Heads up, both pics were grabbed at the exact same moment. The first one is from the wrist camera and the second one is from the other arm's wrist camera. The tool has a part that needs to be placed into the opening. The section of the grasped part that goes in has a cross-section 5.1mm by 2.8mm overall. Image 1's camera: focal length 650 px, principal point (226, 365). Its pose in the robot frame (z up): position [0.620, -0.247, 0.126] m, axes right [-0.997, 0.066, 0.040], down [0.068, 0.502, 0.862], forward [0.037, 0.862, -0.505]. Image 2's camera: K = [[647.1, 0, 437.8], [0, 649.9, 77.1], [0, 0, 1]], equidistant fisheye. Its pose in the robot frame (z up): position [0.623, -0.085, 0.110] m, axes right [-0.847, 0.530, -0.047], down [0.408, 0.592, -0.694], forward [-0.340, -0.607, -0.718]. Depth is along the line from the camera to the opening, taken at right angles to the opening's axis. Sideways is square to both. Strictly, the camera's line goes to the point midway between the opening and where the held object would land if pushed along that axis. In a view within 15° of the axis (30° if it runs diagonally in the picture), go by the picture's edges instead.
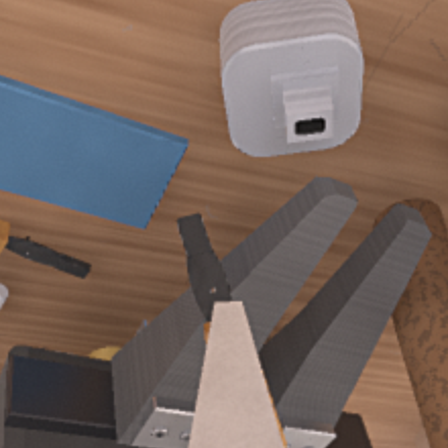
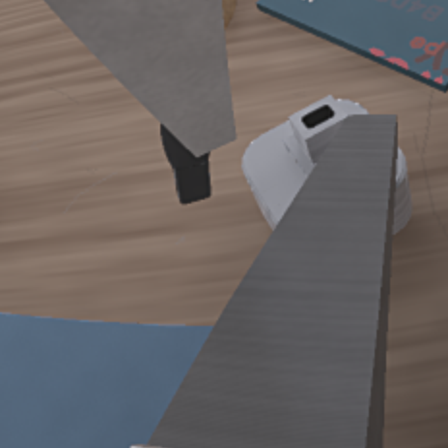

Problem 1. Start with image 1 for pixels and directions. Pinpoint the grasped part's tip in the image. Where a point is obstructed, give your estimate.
(188, 219)

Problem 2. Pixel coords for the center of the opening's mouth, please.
(309, 126)

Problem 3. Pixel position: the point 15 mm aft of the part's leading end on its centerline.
(209, 282)

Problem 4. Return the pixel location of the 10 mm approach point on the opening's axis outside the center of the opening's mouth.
(315, 163)

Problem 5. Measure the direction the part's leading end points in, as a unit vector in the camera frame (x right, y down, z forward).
[-0.28, -0.89, 0.36]

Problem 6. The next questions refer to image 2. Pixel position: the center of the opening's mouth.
(317, 116)

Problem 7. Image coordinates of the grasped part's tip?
(194, 194)

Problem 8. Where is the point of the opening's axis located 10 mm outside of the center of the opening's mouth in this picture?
(307, 77)

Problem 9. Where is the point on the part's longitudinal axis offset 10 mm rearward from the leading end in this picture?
(189, 155)

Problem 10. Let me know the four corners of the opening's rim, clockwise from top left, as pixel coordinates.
(301, 118), (326, 104), (334, 114), (308, 128)

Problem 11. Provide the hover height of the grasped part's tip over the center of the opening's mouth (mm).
9.9 mm

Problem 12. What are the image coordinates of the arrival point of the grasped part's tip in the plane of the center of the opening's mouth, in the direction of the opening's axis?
(214, 228)

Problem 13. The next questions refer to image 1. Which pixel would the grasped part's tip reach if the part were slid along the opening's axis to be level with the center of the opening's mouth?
(188, 183)

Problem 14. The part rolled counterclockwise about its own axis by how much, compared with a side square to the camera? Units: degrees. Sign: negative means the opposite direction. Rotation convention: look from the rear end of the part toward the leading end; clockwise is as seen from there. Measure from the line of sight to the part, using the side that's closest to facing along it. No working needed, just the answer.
-7

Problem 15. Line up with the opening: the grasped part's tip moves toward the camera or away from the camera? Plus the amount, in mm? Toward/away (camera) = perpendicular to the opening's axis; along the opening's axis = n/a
Toward, 11.6 mm

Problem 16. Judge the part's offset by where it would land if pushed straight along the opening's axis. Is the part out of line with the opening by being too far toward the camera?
No

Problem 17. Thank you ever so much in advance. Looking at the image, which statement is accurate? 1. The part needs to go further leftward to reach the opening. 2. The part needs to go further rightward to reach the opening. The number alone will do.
2

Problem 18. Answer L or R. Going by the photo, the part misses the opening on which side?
L

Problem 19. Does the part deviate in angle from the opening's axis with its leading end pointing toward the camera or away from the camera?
Toward

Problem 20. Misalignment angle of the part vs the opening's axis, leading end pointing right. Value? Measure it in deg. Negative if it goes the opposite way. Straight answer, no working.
-13

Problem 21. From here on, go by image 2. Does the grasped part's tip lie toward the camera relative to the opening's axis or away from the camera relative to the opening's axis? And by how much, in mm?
Toward, 14.0 mm

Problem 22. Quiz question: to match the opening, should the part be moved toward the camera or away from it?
Away from it
